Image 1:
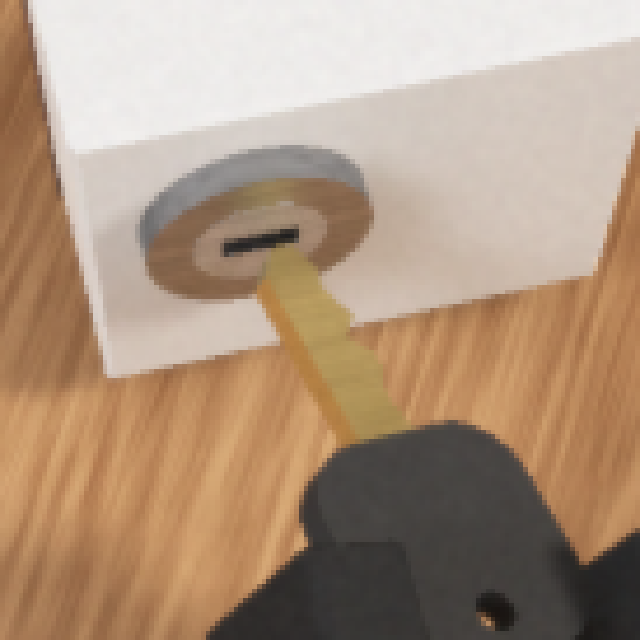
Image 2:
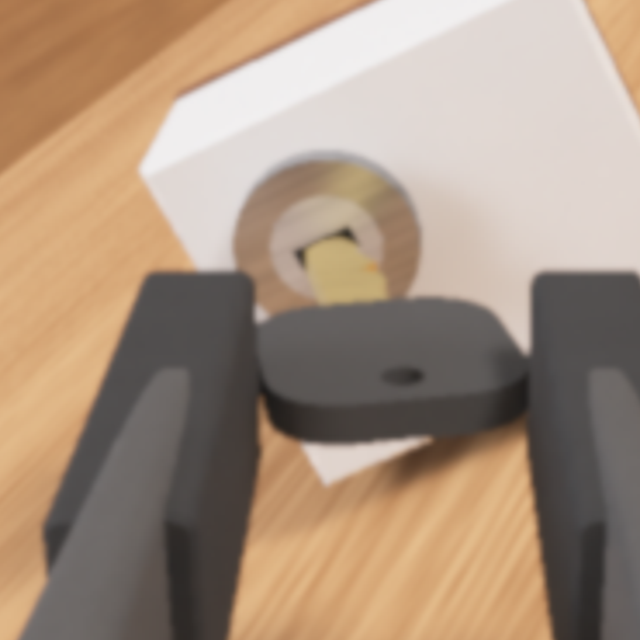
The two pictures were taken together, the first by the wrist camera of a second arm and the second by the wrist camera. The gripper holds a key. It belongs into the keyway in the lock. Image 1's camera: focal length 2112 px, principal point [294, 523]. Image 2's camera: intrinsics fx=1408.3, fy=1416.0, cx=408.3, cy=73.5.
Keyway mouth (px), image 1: [260, 241]
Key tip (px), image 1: [276, 254]
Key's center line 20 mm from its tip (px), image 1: [374, 426]
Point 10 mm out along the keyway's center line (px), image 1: [285, 332]
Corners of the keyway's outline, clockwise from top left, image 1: [221, 242], [298, 225], [298, 241], [221, 257]
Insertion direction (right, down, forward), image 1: [-0.24, -0.91, 0.35]
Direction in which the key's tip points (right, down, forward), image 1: [-0.46, -0.83, 0.31]
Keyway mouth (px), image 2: [326, 248]
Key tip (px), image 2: [334, 250]
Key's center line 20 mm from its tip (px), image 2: [362, 311]
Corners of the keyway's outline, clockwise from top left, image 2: [292, 251], [348, 224], [361, 246], [304, 272]
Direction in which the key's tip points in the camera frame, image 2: [-0.20, -0.19, 0.96]
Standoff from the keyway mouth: 1.7 mm
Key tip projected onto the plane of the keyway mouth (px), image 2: [334, 244]
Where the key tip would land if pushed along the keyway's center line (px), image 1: [272, 238]
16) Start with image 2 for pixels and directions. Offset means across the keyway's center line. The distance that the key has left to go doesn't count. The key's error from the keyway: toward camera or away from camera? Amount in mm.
Toward camera, 0.7 mm.
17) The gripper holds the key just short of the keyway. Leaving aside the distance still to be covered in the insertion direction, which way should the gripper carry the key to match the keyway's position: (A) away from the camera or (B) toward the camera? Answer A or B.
A
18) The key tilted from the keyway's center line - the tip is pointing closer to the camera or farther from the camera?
Farther
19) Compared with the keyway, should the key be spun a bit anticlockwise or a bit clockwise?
anticlockwise
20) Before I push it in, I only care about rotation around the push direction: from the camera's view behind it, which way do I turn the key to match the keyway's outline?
Counterclockwise
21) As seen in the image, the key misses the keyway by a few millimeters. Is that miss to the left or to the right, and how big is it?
To the right, 0.9 mm
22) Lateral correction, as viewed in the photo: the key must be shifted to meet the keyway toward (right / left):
Left
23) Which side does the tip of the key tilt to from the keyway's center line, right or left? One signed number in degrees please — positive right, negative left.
-11.2
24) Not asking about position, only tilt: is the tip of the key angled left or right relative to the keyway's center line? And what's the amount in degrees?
11.2° left
